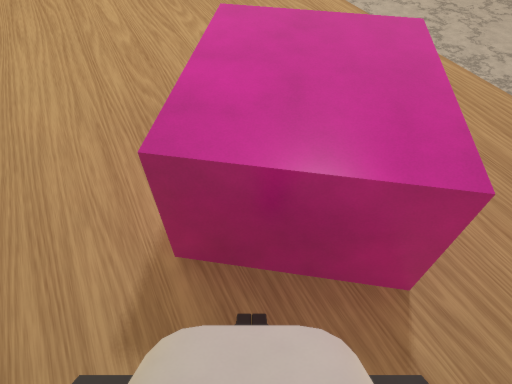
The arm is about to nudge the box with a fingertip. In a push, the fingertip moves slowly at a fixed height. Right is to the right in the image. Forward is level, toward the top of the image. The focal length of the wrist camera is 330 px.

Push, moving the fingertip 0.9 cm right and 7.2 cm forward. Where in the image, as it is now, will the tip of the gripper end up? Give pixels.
(267, 204)

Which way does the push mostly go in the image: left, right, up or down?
up

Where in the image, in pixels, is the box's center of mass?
(305, 131)

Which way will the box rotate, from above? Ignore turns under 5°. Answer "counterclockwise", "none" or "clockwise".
clockwise

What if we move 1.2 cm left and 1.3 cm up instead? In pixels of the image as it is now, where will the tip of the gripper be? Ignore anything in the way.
(224, 314)

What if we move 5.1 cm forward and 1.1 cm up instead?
(252, 221)

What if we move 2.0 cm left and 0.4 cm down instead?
(210, 327)
